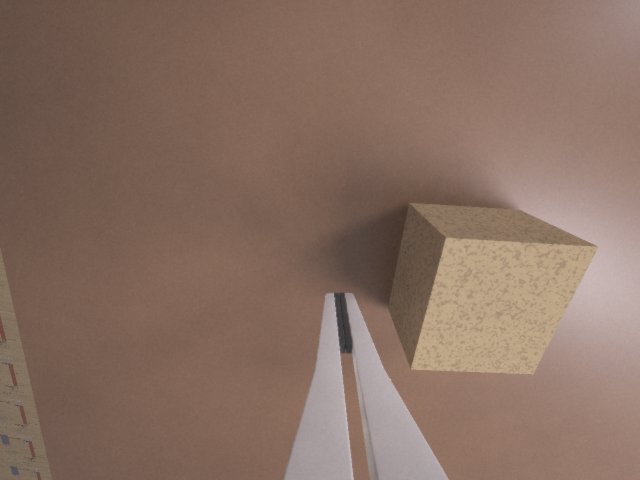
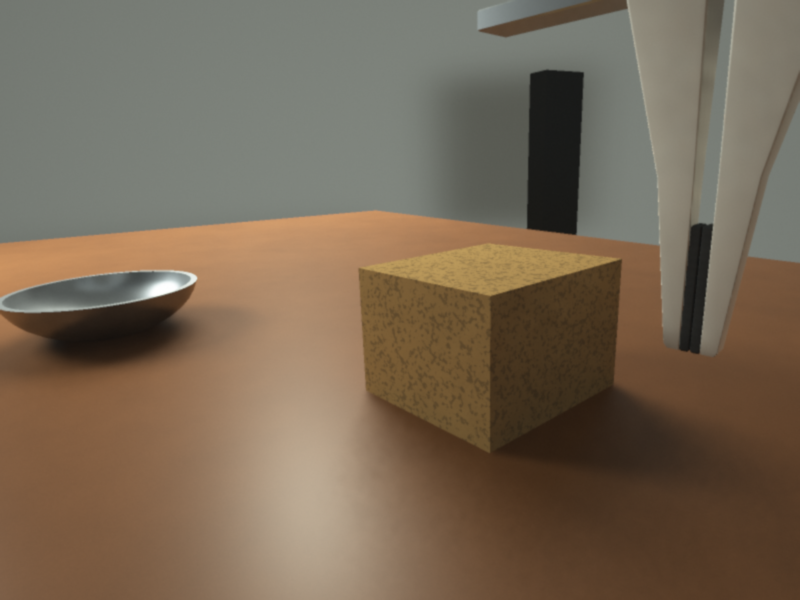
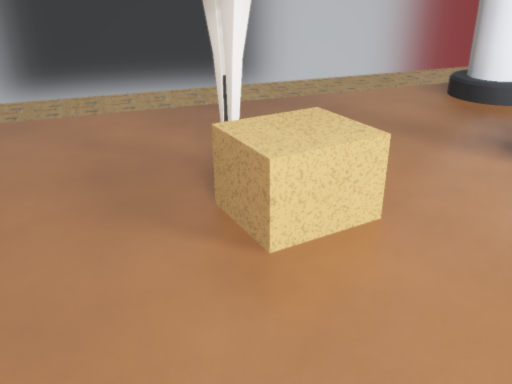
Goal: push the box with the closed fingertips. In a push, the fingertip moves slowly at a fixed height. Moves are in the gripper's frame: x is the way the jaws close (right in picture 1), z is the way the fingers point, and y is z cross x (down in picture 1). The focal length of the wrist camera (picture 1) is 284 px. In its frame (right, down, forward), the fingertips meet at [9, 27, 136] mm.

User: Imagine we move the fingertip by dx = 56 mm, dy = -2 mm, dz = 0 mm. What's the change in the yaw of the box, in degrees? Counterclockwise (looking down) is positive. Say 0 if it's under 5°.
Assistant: 0

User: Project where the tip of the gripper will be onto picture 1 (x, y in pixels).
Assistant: [455, 292]

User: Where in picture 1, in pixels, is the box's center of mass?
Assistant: [468, 284]

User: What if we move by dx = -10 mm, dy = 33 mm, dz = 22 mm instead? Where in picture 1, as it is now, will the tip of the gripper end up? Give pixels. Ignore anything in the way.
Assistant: [317, 321]

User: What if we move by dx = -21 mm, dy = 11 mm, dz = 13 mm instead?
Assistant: [297, 300]

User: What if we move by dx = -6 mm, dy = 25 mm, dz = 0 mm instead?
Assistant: [326, 337]
